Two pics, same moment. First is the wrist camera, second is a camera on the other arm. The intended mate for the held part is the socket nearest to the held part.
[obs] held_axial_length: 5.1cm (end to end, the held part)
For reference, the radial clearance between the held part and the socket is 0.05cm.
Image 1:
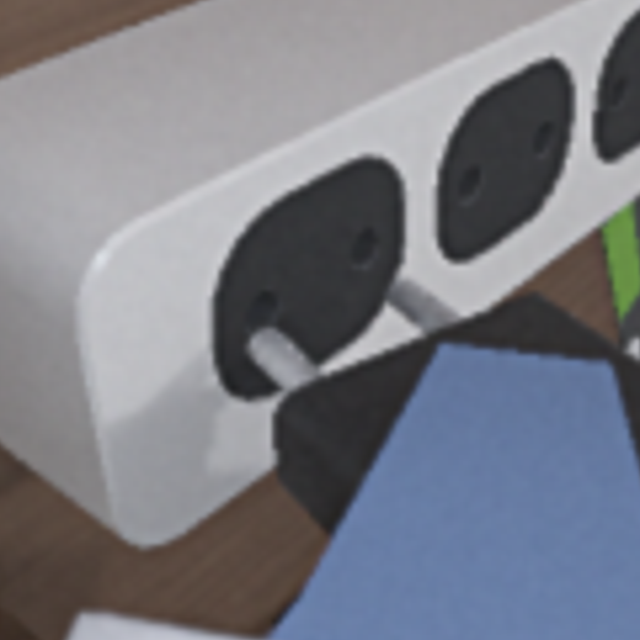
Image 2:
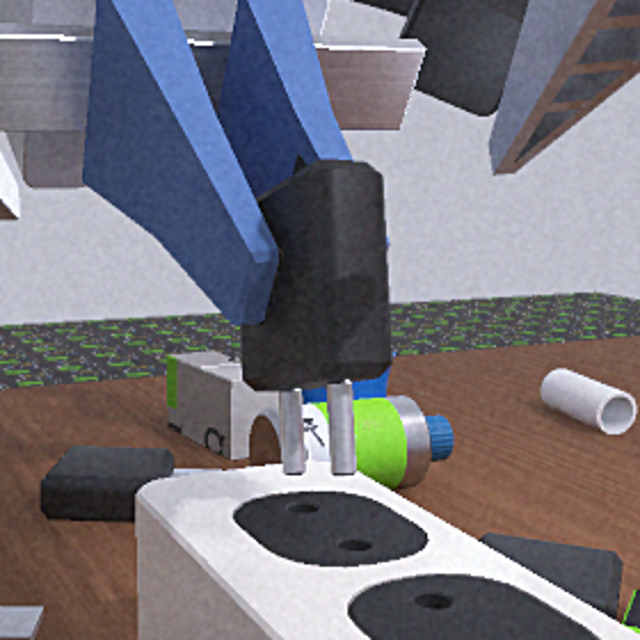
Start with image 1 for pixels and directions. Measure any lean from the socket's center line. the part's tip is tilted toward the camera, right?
no
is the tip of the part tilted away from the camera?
yes
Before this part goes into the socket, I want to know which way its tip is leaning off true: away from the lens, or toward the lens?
Away from the lens
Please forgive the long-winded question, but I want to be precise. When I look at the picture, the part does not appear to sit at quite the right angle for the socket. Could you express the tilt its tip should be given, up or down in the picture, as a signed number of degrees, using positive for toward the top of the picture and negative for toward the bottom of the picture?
-9°
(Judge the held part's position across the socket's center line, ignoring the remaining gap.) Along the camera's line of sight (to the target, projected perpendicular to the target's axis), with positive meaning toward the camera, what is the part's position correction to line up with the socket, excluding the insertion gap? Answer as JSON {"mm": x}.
{"mm": -4.0}
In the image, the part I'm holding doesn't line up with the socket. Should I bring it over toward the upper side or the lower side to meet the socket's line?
upper
